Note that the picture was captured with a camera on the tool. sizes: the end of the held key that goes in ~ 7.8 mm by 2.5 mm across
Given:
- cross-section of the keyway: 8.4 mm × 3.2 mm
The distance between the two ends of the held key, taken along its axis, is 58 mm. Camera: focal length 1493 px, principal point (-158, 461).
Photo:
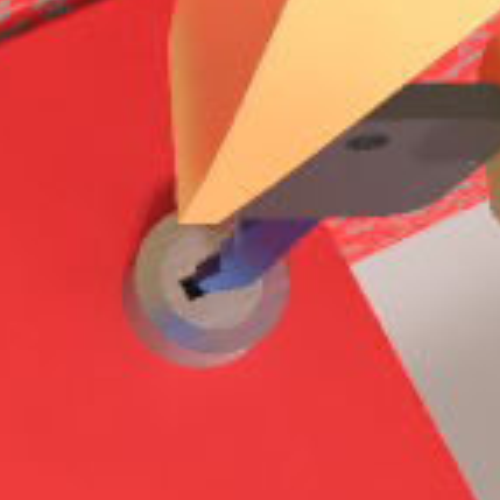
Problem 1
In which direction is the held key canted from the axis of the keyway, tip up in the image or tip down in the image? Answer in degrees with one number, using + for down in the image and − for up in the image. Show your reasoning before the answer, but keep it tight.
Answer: Tip at (215, 282)
50 mm back along its center line: (355, 135)
If it were straight, that would be at (368, 129)
The difference has a component of 6.2 px down in the image
At about 9.99 px/mm, that's 6.2 / 9.99 = 0.6 mm
Its back end leans asin(0.6 / 50) = 1° that way, so its tip points up in the image
Answer: -1
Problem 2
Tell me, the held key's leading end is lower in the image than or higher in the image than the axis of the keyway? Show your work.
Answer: Tip at (215, 282), keyway at (211, 278)
Gap along the axis ≈ 6.3 mm
Pushed straight in, it lands at (201, 296)
Its miss has a component of 17.5 px down in the image
Scale that way ≈ 7.3 px/mm
Offset = 17.5 / 7.3 = 2.4 mm
Answer: Lower
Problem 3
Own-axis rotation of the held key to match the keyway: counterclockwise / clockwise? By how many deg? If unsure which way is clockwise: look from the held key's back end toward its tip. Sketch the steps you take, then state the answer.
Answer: Across its tip, its midline runs from (206, 282) to (224, 282)
Matched to the keyway, that would run from (207, 286) to (223, 278)
So it's rolled about 24° clockwise
Answer: Counterclockwise, 24 degrees
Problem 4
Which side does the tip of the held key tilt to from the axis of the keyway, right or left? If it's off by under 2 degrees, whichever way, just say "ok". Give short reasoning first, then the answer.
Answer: Tip at (215, 282)
50 mm back along its center line: (355, 135)
If it were straight, that would be at (368, 129)
The difference has a component of 13.6 px left
At about 10.35 px/mm, that's 13.6 / 10.35 = 1.3 mm
Its back end leans asin(1.3 / 50) = 1° that way, so its tip points right
Answer: ok
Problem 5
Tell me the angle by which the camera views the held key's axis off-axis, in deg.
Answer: 22 degrees
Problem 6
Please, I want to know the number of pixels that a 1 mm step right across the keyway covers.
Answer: 7.5
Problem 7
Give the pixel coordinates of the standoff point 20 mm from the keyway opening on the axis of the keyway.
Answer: (260, 229)
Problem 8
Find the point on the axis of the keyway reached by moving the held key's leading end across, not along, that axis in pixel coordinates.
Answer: (225, 264)
